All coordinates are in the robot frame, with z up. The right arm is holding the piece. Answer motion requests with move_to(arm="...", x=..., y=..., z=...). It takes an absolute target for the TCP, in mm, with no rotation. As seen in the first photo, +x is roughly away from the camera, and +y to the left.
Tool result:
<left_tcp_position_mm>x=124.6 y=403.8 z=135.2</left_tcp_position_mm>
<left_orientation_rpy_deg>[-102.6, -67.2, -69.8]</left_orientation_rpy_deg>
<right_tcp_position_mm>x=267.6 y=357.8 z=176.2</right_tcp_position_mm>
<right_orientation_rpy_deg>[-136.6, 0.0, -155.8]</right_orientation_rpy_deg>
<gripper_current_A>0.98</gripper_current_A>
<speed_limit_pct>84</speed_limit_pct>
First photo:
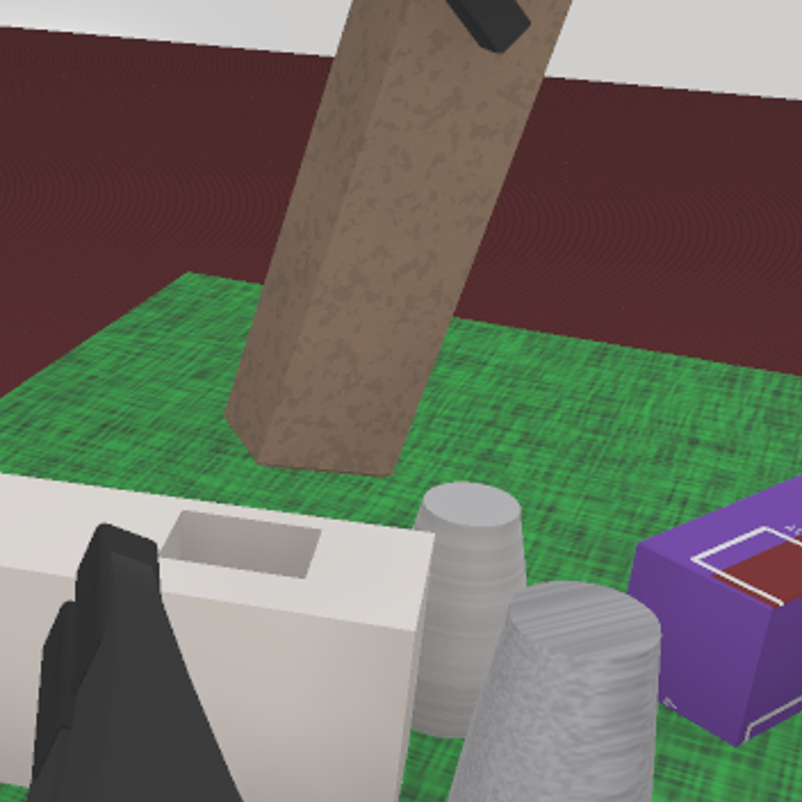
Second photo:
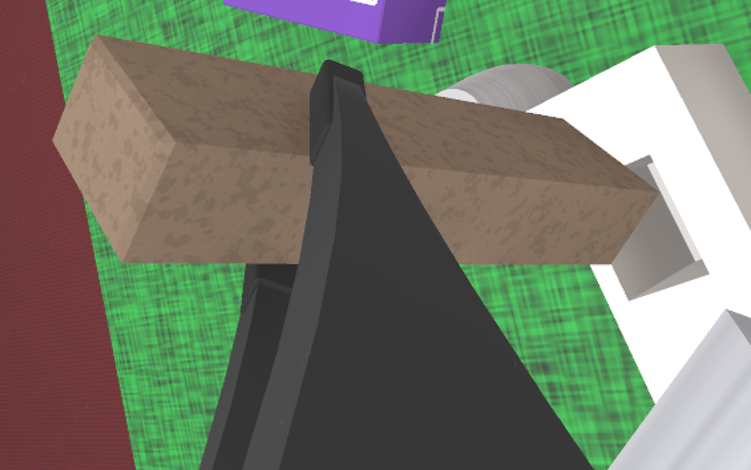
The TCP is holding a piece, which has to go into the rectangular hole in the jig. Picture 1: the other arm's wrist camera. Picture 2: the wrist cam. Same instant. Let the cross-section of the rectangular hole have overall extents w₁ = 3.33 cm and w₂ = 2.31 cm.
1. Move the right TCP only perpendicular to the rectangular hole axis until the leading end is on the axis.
move_to(arm="right", x=273.5, y=370.6, z=176.2)

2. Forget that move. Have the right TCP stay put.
move_to(arm="right", x=267.6, y=357.8, z=176.2)

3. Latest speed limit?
84%
